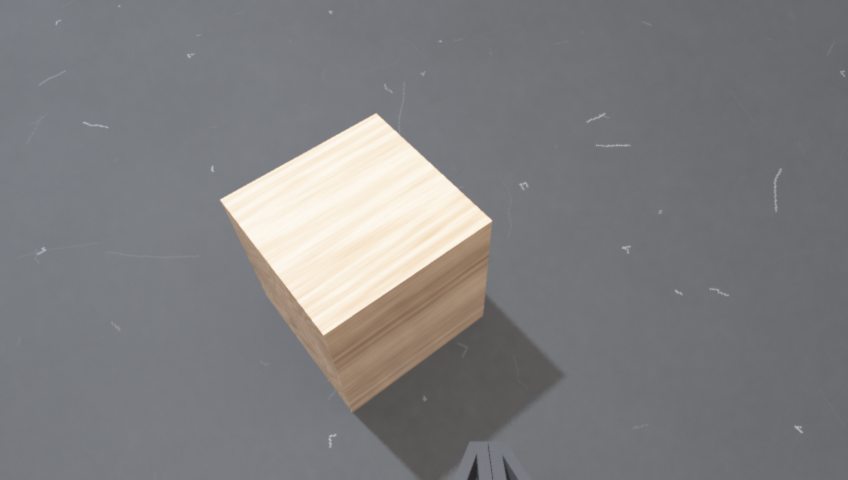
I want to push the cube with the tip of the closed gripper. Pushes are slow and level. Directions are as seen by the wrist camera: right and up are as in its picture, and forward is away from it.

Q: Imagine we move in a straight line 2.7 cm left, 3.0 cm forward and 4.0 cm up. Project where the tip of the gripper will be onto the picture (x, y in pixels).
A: (388, 284)

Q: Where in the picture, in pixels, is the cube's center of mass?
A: (364, 263)

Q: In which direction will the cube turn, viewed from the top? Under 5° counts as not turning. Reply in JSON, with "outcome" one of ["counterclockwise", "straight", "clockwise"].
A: {"outcome": "straight"}
